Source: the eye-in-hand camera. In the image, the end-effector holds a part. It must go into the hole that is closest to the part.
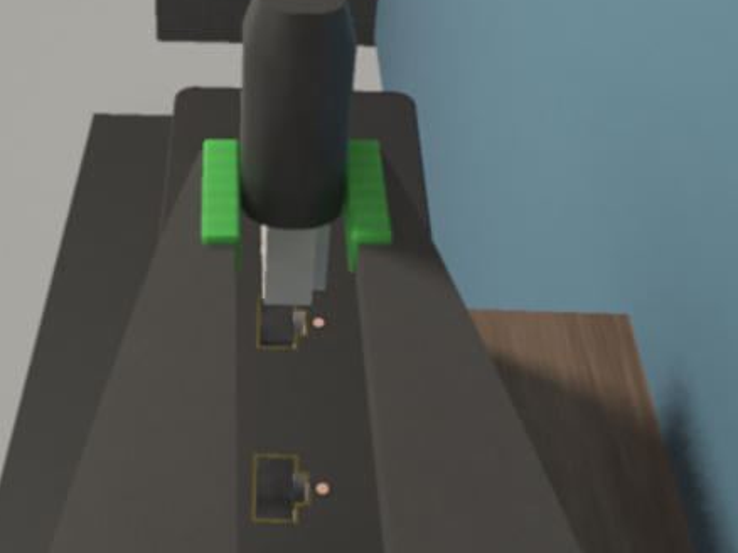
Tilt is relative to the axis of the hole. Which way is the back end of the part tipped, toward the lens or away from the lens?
Away from the lens
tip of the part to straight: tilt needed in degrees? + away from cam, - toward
+12°
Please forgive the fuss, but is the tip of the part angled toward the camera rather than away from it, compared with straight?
Yes
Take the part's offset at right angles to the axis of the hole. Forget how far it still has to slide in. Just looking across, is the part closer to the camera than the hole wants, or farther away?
farther away
